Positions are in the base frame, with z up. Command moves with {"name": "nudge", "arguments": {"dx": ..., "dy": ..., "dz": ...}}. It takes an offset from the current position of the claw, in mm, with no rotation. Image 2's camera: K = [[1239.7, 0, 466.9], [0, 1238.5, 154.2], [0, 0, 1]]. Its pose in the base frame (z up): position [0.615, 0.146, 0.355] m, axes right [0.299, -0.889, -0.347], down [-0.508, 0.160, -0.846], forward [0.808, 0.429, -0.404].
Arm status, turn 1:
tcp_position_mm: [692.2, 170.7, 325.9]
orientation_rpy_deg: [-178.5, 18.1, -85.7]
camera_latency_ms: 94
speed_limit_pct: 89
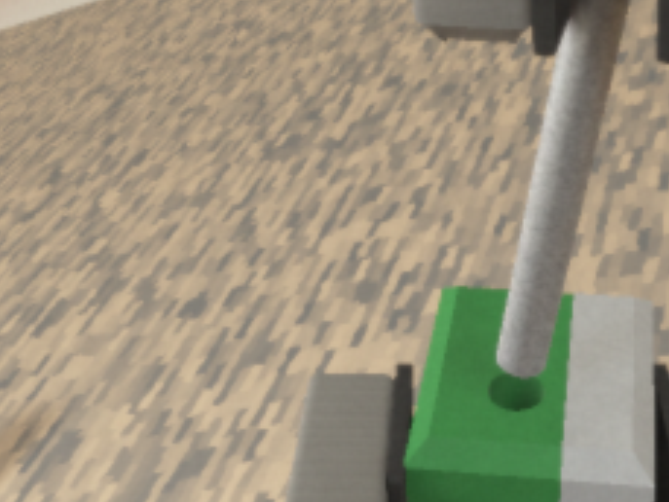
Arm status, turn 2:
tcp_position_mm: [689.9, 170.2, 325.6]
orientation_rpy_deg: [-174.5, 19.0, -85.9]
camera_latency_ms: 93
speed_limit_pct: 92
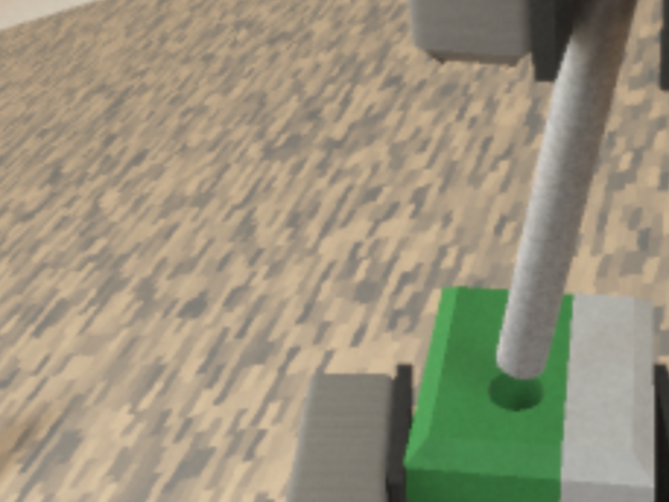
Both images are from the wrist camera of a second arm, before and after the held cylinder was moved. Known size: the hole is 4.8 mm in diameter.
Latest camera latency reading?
93 ms
